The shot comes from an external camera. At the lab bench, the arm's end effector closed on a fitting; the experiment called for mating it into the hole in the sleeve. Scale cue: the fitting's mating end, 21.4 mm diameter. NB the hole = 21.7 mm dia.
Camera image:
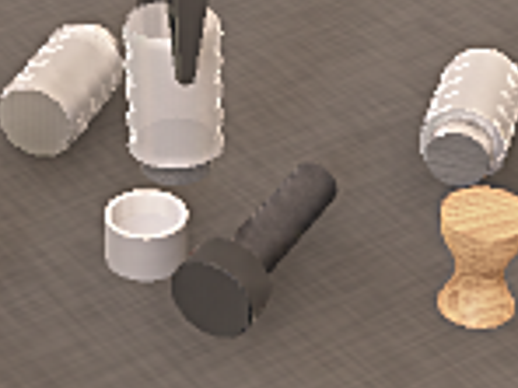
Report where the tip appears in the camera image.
(177, 168)
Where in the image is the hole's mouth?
(145, 213)
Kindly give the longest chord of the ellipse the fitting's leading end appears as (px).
69
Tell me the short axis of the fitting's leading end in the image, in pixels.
34
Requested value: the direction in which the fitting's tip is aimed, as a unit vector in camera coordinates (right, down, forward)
[0.02, 0.88, 0.48]
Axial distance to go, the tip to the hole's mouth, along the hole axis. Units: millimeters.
18.9 mm
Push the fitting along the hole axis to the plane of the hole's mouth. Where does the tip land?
(176, 220)
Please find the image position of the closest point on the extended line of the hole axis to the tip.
(145, 162)
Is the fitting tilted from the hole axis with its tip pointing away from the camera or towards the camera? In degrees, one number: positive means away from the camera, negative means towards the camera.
-5.1
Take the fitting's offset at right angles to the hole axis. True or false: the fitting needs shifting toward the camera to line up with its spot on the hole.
False
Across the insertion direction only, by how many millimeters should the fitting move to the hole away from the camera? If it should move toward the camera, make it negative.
+3.2 mm
